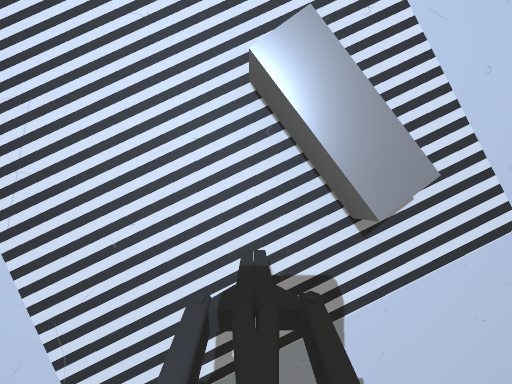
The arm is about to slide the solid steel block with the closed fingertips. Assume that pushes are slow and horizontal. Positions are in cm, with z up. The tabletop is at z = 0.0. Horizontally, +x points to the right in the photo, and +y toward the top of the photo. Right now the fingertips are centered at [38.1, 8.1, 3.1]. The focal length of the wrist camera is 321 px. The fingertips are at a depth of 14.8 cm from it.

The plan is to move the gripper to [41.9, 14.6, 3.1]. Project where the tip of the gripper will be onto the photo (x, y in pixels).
[334, 120]

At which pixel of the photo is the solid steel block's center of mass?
[333, 122]

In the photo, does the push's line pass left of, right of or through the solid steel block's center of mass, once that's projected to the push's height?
Through it

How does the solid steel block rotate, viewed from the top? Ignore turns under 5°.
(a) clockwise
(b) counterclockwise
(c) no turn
c
